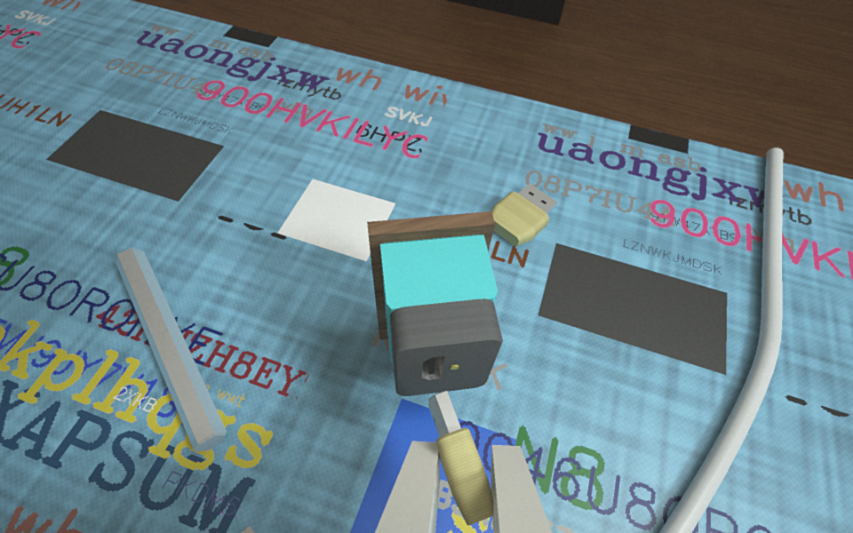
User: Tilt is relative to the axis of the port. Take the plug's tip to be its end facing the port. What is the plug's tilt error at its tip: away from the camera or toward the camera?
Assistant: The tip is off by 5° toward the camera.
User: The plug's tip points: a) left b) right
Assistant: a
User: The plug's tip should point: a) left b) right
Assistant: b
